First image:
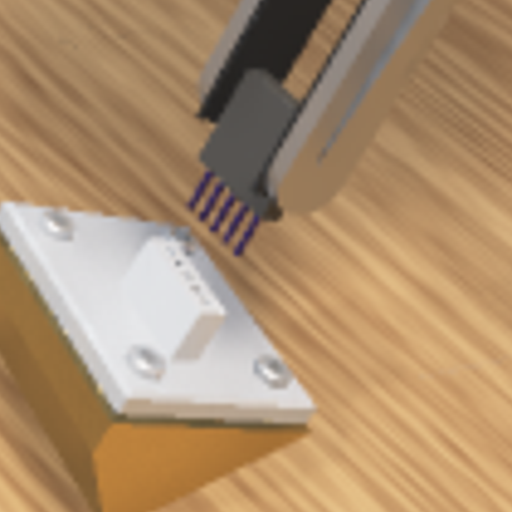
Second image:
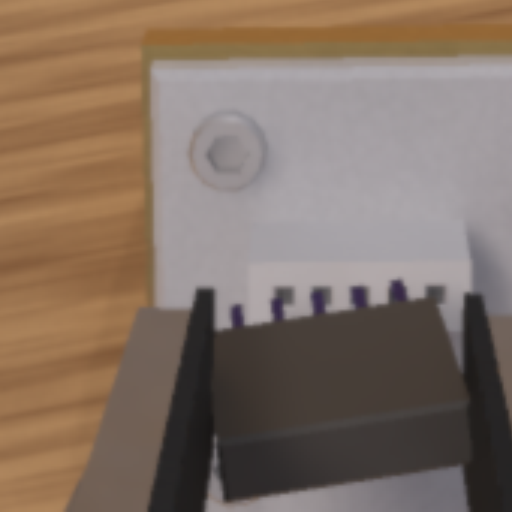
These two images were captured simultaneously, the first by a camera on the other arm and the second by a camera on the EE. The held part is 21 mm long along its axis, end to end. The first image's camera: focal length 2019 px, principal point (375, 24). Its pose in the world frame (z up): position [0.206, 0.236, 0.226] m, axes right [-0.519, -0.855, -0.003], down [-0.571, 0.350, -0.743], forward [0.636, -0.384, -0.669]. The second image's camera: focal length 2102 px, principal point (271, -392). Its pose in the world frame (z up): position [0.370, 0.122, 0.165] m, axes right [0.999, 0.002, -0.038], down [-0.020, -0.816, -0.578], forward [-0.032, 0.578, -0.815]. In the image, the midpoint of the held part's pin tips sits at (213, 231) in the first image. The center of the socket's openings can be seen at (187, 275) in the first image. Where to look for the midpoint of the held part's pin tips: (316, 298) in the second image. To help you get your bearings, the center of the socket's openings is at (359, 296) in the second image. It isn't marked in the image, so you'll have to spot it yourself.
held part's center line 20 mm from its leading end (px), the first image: (288, 101)
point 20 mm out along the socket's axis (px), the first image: (263, 156)
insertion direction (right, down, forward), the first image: [-0.52, 0.80, 0.30]
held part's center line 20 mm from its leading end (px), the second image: (346, 449)
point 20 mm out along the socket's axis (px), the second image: (363, 423)
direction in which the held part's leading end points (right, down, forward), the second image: [-0.06, -0.07, 1.00]
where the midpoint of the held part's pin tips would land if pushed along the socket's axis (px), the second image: (318, 247)
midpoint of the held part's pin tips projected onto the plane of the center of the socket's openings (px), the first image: (177, 287)

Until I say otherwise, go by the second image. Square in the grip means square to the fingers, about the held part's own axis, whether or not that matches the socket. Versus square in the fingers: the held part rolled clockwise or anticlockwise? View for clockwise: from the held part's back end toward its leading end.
anticlockwise

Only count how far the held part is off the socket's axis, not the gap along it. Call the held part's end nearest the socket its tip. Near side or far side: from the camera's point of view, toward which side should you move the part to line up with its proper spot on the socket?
Far side

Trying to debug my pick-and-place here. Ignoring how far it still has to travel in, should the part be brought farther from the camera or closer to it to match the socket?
Farther

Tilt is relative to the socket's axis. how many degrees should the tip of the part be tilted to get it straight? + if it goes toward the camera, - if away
-2.2°

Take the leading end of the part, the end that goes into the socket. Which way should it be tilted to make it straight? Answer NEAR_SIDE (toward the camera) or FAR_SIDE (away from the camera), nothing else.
FAR_SIDE

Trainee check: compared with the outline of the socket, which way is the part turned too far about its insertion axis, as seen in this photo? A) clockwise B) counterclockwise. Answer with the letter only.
B

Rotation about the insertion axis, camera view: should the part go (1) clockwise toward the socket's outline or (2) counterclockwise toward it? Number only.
1

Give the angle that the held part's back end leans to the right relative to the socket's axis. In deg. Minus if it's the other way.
+5.1

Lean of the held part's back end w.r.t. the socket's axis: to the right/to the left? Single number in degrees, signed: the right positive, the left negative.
+5.1
